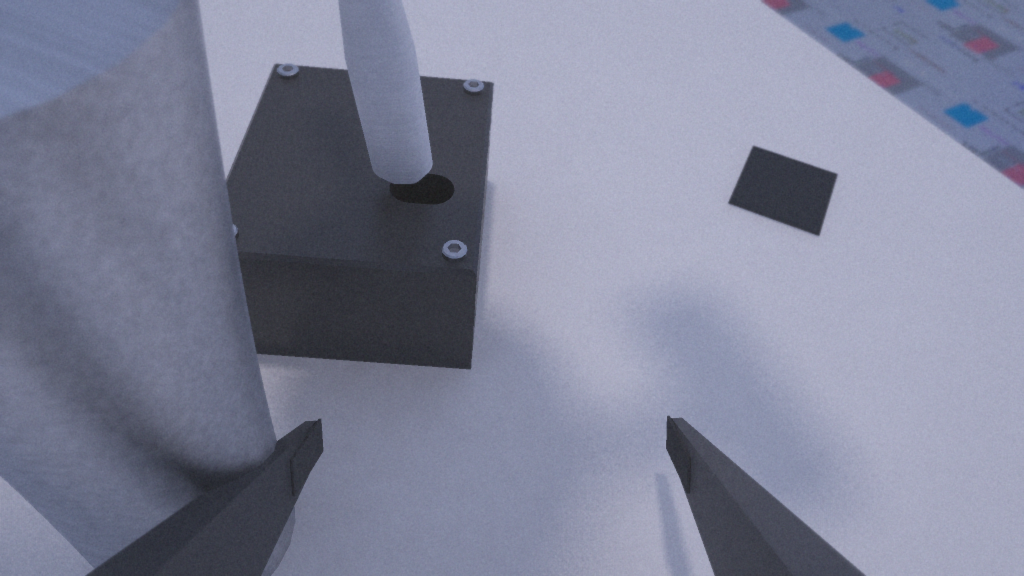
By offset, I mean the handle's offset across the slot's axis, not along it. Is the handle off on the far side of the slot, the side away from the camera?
Yes

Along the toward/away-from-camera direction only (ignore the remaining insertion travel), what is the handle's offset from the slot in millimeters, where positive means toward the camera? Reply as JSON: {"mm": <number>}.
{"mm": -1}

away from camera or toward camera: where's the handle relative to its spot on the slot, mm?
away from camera, 1 mm

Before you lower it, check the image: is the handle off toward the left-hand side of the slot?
Yes

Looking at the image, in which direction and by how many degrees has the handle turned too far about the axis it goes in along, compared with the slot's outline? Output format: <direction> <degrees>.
counterclockwise 3

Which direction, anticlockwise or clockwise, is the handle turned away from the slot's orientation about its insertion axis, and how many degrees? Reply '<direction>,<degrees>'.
anticlockwise,3

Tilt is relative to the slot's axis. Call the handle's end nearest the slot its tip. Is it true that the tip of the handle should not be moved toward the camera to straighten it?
No

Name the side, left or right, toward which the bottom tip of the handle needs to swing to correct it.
left

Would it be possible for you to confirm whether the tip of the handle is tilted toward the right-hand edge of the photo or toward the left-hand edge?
It is tilted toward the right-hand edge.

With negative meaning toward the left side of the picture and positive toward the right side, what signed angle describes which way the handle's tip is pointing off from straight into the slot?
+6°
